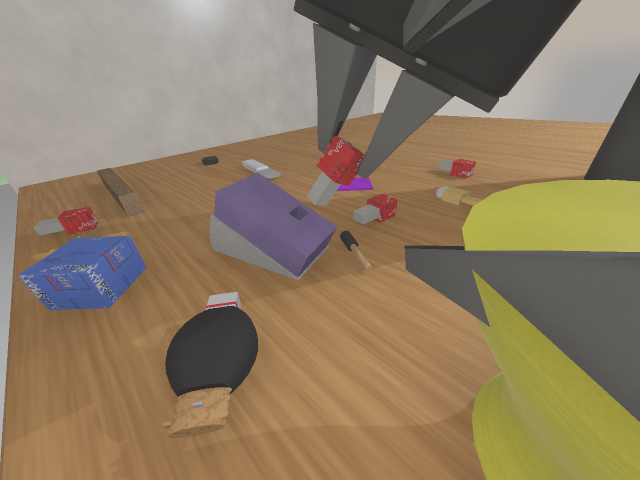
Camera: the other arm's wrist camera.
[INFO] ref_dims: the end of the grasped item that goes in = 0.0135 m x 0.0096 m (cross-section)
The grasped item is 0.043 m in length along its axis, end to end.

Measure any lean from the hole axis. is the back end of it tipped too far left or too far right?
right

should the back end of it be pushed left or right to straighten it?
left

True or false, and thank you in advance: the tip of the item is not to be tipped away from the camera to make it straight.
False

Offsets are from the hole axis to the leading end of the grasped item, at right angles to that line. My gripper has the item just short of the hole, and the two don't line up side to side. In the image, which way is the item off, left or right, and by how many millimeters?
Right, 8.5 mm

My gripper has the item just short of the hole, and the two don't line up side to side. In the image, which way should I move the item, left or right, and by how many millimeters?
Left, 8.5 mm

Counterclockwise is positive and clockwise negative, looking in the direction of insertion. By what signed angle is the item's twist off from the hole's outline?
-20°

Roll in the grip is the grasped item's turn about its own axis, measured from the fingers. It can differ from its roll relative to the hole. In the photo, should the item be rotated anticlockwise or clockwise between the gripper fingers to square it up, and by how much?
It should be rotated 19° anticlockwise between the fingers.

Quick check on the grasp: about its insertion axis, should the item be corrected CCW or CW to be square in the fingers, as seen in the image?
CCW

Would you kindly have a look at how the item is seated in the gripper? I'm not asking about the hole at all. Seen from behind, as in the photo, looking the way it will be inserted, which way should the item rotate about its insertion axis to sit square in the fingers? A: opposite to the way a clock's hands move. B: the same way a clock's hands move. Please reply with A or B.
A

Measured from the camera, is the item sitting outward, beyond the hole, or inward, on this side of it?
Inward

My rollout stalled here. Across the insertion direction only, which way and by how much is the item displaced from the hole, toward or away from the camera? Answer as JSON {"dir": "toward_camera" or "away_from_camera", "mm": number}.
{"dir": "toward_camera", "mm": 6.4}

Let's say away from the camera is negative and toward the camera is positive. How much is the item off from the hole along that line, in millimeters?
+6.4 mm
